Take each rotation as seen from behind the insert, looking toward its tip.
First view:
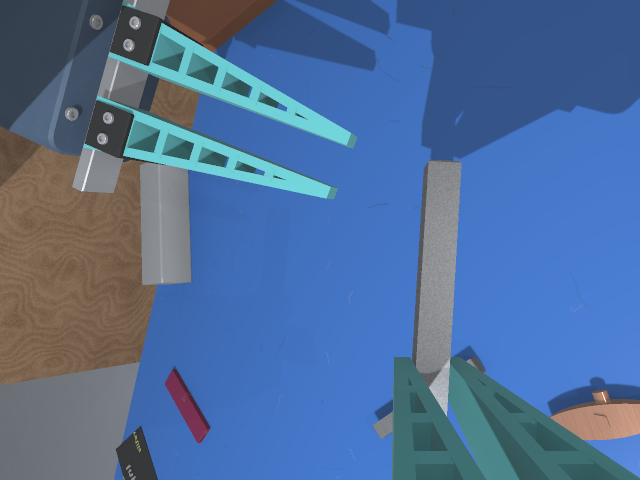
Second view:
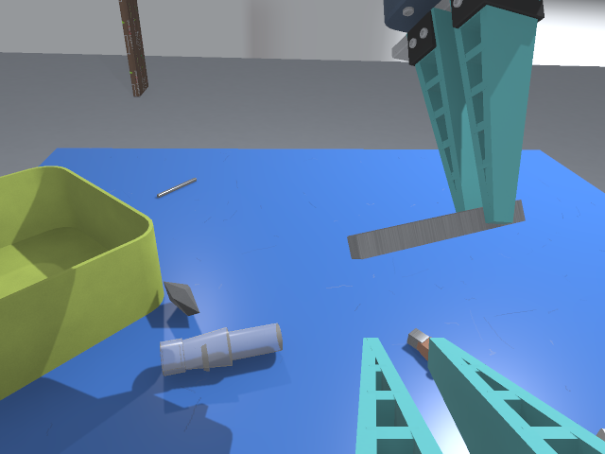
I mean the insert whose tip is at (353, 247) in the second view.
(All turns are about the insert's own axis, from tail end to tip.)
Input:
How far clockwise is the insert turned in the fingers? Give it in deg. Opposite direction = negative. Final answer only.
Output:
-5
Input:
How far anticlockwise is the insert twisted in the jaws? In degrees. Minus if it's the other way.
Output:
5
